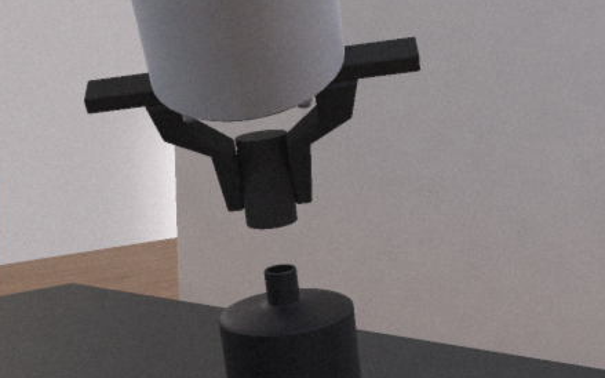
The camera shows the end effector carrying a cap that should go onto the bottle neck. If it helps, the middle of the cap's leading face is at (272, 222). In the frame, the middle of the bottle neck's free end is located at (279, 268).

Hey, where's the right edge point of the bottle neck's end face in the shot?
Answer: (296, 266)
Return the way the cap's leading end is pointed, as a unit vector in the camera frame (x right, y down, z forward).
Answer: [0.15, 0.96, 0.25]
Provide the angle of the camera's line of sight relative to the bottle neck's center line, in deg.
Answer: 73 degrees
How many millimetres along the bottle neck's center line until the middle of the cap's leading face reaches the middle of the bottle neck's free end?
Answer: 16.7 mm
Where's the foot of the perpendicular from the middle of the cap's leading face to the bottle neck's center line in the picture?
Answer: (273, 222)
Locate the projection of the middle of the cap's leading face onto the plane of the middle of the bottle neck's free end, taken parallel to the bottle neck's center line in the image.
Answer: (278, 268)
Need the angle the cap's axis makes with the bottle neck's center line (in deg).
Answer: 0 degrees
